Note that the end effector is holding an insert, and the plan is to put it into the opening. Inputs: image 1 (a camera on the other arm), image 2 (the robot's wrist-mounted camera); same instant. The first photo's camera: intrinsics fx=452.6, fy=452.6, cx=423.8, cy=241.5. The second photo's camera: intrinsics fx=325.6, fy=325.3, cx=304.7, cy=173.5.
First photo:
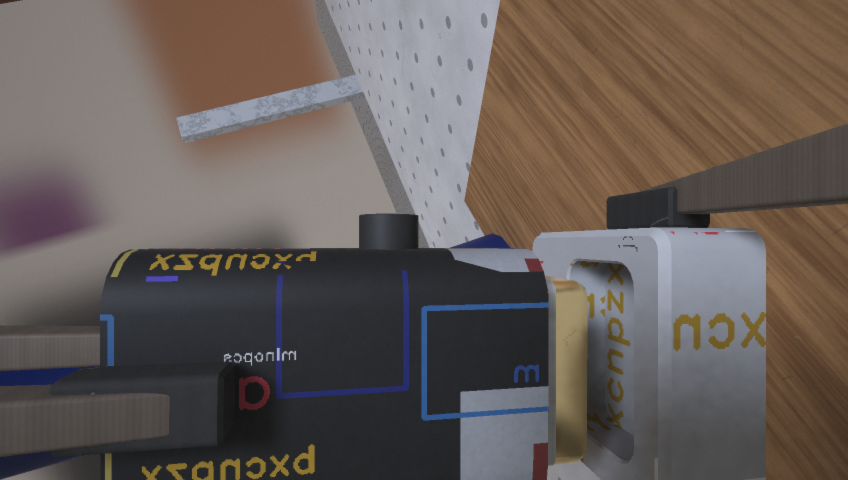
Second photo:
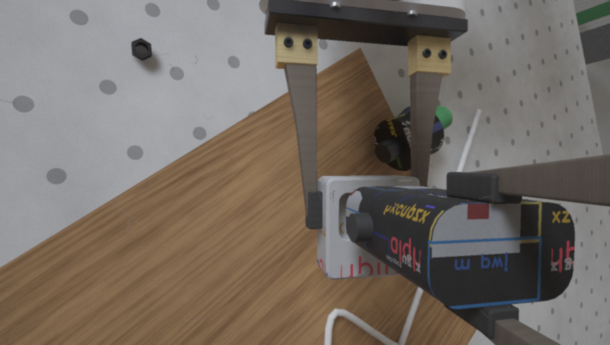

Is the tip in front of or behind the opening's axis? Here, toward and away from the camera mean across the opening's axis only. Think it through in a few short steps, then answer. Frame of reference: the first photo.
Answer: The first photo: tip at (562, 359), opening at (595, 352)
The second photo: tip at (382, 212), opening at (374, 215)
Let g be the gap along the axis, d the offset away from the first photo's camera, and s the offset downward in the first photo
s ≈ 1.0 mm
In the first photo it looks 5.1 mm out along the axis: 0.86 g + 0.51 d = 5.1
In the second photo it looks -2.4 mm across the axis (down is positive): 0.8 d - 0.6 s = -2.4
Solving: g = 7.3 mm, d = -2.2 mm
Answer: in front
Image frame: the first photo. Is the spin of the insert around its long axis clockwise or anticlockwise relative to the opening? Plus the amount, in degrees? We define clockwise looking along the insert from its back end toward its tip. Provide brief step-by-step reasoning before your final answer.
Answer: Across its tip, its midline runs from (562, 438) to (562, 281)
Matched to the opening, that would run from (562, 438) to (562, 281)
So it's rolled about 0°
Answer: 0°
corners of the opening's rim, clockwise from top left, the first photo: (567, 259), (632, 265), (632, 470), (567, 419)
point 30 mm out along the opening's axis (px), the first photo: (419, 360)
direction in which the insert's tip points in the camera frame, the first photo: [0.98, 0.00, 0.19]
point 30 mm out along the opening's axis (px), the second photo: (411, 230)
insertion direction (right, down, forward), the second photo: [-0.20, -0.03, 0.98]
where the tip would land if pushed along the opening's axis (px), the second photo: (374, 209)
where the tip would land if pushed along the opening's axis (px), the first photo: (604, 357)
